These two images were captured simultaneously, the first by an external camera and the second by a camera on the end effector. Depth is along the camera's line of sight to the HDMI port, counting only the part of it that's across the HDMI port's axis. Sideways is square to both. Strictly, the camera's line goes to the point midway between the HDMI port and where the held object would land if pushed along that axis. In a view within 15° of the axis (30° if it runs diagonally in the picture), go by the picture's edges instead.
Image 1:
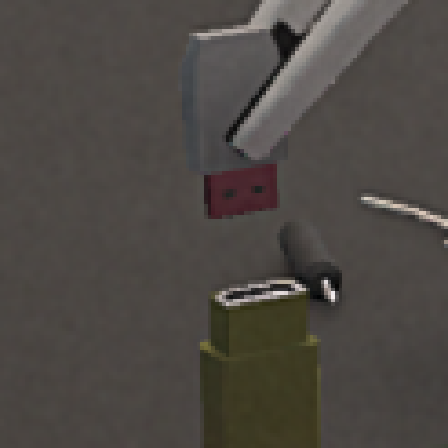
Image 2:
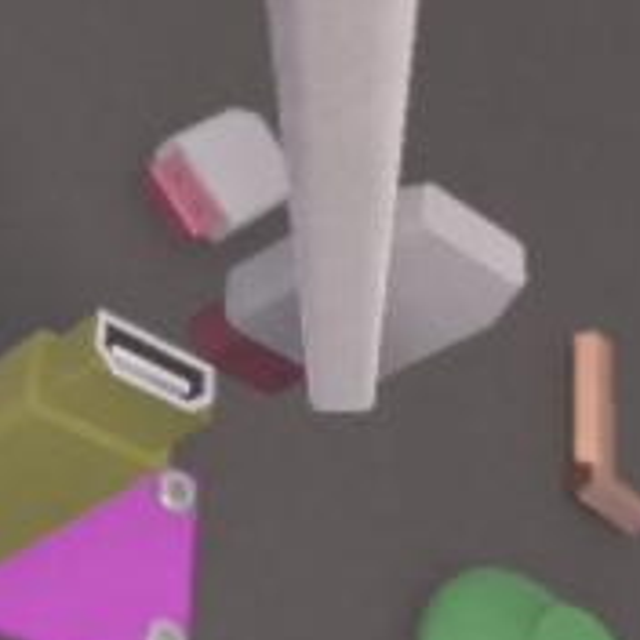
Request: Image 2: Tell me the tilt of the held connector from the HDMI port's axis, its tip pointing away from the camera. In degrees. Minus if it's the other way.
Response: +3
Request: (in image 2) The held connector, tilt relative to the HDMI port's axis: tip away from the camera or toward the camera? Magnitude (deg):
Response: Away, 3°
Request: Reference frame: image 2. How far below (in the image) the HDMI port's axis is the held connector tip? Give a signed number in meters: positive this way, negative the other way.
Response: +0.004
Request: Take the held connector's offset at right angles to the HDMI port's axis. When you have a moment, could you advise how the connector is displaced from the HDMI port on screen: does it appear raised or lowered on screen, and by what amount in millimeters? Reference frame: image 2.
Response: Lowered, 4 mm
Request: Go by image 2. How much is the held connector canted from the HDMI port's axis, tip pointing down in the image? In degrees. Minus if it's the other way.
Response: -3
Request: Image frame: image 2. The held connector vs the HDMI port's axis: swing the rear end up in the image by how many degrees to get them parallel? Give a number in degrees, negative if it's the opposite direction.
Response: +3
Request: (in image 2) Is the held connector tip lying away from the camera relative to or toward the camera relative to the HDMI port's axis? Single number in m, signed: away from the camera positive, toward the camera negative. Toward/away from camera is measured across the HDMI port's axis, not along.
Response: -0.005
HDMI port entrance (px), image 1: (258, 292)
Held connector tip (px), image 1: (240, 211)
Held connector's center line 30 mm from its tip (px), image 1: (230, 54)
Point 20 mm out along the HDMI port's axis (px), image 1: (255, 189)
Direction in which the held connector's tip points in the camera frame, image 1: [0.07, 0.98, 0.19]
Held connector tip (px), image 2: (235, 362)
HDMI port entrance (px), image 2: (155, 366)
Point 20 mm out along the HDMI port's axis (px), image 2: (273, 290)
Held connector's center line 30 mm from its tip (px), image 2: (441, 253)
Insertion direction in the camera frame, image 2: [-0.70, 0.43, 0.57]
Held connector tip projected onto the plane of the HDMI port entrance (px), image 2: (152, 413)
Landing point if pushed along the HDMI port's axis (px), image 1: (241, 283)
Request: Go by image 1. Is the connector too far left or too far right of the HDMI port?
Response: left
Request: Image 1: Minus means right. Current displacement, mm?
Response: 3 mm
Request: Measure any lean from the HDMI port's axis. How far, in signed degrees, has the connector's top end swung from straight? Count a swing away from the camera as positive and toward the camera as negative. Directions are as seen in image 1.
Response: +3°
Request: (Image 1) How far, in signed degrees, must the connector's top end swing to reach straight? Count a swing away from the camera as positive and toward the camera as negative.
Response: -3°
